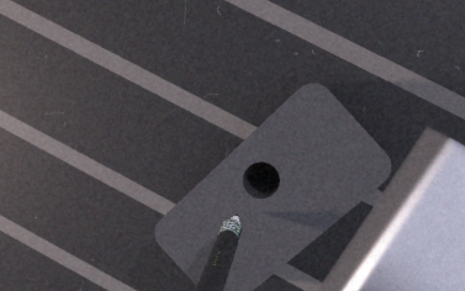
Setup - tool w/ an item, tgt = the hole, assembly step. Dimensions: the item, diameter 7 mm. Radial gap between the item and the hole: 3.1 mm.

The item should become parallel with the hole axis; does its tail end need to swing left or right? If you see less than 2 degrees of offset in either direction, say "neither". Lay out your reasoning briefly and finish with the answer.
Leading end at (236, 215)
50 mm back along its center line: (217, 268)
If it were straight, that would be at (213, 247)
The difference has a component of 4.3 px right
At about 3.47 px/mm, that's 4.3 / 3.47 = 1.2 mm
Its tail end leans asin(1.2 / 50) = 1° that way, so its leading end points left
Answer: neither

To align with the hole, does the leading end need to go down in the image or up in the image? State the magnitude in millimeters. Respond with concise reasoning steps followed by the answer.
Leading end at (236, 215), hole at (261, 180)
Gap along the axis ≈ 7.0 mm
Pushed straight in, it lands at (239, 211)
Its miss has a component of 31.6 px down in the image
Scale that way ≈ 2.72 px/mm
Offset = 31.6 / 2.72 = 11.6 mm
Answer: 11.6 mm up

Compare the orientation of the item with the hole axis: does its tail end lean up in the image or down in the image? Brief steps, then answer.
Leading end at (236, 215)
50 mm back along its center line: (217, 268)
If it were straight, that would be at (213, 247)
The difference has a component of 21.3 px down in the image
At about 3.39 px/mm, that's 21.3 / 3.39 = 6.3 mm
Its tail end leans asin(6.3 / 50) = 7° that way, so its leading end points up in the image
Answer: Down

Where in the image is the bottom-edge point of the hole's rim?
(260, 198)

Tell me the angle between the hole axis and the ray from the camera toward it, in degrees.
9

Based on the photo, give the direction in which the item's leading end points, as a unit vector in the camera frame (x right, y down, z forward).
[0.21, -0.37, 0.91]

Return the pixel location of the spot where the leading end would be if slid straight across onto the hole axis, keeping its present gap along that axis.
(259, 183)
